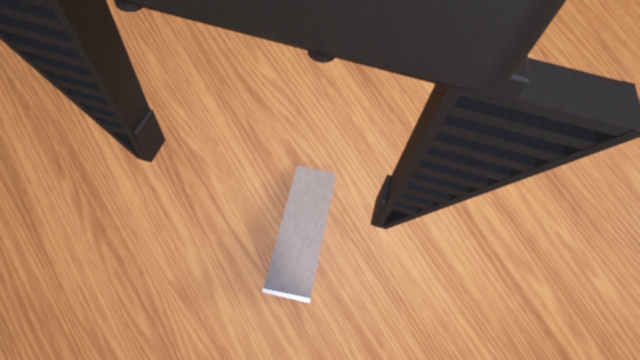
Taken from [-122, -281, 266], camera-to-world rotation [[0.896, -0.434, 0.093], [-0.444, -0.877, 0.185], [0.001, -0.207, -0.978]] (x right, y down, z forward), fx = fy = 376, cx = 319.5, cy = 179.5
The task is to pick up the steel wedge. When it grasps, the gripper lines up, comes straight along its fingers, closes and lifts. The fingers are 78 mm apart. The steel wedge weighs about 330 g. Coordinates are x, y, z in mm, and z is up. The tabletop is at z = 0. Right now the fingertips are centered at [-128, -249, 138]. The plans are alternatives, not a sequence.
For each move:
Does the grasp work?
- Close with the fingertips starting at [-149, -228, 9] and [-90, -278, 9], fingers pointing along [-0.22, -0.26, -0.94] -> Yes
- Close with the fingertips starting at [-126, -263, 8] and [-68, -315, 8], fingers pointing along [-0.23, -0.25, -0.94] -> No
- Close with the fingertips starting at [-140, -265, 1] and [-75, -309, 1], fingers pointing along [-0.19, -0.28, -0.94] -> No
